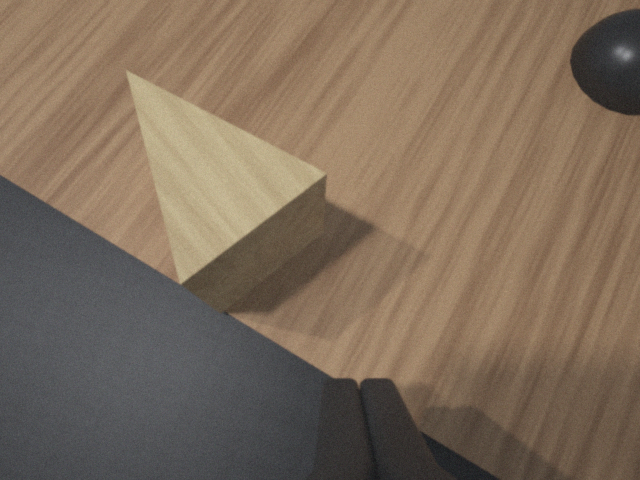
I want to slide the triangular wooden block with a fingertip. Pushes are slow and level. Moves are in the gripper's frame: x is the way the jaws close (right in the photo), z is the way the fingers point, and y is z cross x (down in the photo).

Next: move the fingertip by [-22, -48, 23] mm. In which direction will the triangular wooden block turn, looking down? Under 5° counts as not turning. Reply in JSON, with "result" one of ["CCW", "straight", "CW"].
{"result": "CCW"}

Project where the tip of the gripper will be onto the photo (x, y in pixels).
[267, 196]

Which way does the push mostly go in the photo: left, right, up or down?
up

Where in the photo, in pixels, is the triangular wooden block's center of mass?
[227, 205]

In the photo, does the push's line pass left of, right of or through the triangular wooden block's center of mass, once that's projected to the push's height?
Right of it
